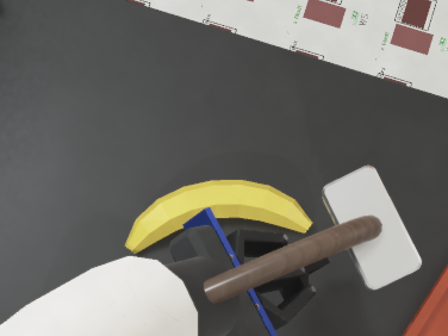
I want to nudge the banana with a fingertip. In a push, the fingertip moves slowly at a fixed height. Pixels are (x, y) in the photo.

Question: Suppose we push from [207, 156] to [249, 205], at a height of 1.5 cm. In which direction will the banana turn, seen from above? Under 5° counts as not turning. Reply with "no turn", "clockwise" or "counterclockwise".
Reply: clockwise
